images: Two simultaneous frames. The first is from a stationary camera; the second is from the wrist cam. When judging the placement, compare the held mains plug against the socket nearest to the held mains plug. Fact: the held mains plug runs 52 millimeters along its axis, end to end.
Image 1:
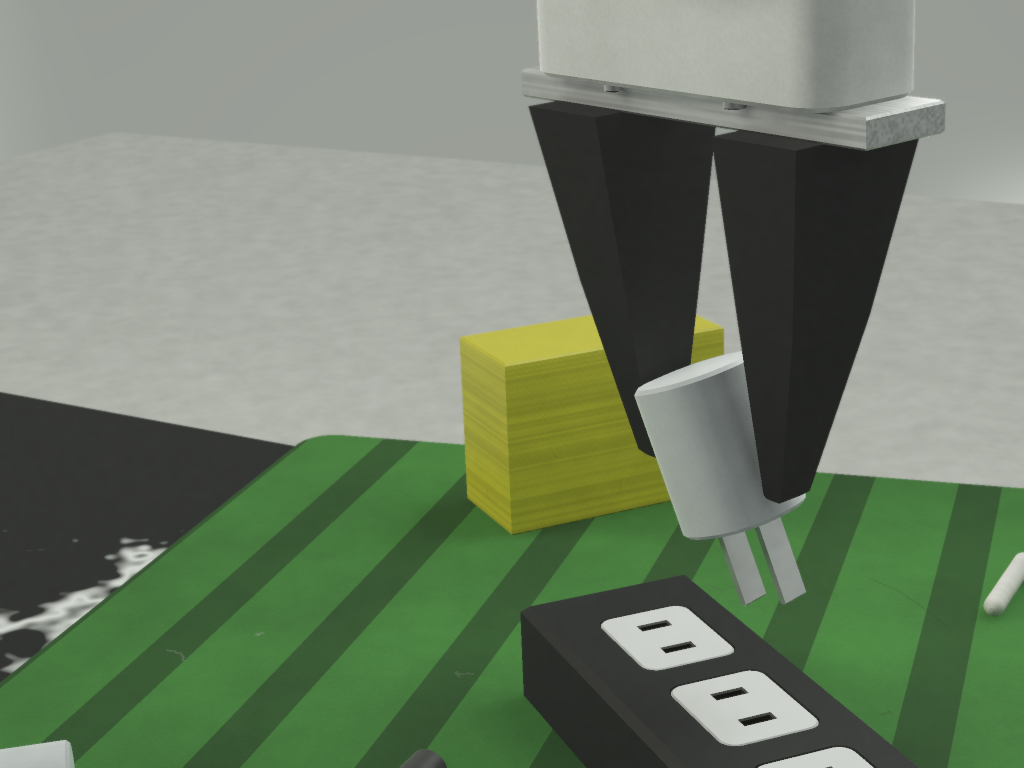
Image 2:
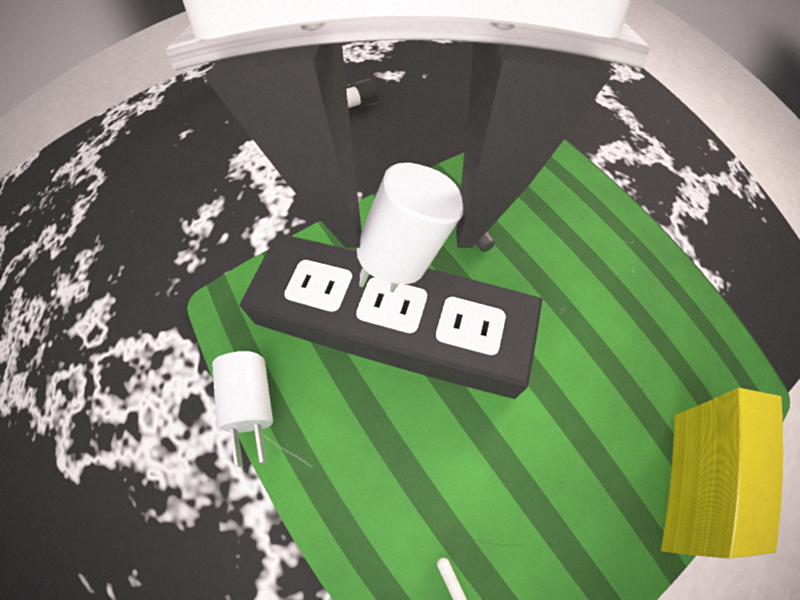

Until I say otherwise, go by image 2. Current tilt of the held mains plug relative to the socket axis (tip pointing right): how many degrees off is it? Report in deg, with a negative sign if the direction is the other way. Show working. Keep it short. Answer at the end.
Tip at (376, 283)
50 mm back along its center line: (423, 194)
If it were straight, that would be at (364, 199)
The difference has a component of 60.6 px right
At about 3.33 px/mm, that's 60.6 / 3.33 = 18.2 mm
Its rear end leans asin(18.2 / 50) = 21° that way, so its tip points left
Answer: -21
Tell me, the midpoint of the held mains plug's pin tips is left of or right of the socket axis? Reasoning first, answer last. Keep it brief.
Tip at (376, 283), socket at (391, 303)
Gap along the axis ≈ 25.7 mm
Pushed straight in, it lands at (380, 311)
Its miss has a component of 11.9 px left
Scale that way ≈ 2.17 px/mm
Offset = 11.9 / 2.17 = 5.5 mm
Answer: Left
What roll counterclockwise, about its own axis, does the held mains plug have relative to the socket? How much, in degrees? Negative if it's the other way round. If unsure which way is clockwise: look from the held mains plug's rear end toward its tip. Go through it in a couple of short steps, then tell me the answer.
Across its tip, its midline runs from (359, 280) to (393, 287)
Matched to the socket, that would run from (360, 276) to (392, 291)
So it's rolled about 16° counterclockwise
Answer: 16
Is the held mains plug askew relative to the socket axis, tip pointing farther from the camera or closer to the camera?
Closer
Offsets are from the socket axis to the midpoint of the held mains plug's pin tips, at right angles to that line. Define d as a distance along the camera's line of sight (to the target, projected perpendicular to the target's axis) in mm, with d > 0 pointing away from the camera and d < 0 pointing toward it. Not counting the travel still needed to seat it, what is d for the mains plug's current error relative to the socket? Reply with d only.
-3.4
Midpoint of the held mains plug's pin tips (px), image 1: (774, 600)
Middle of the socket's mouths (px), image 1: (743, 706)
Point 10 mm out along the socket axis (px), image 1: (743, 664)
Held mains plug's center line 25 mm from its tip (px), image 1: (735, 490)
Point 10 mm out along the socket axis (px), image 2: (391, 293)
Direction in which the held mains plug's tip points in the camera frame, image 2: [-0.33, 0.51, 0.80]
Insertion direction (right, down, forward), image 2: [0.03, 0.44, 0.90]
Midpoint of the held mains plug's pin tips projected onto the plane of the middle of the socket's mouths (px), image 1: (773, 708)
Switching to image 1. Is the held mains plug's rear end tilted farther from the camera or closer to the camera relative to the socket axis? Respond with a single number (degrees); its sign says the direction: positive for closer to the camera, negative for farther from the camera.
-11
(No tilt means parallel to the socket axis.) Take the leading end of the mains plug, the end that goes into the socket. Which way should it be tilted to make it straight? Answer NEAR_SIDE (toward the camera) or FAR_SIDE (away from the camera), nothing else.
FAR_SIDE
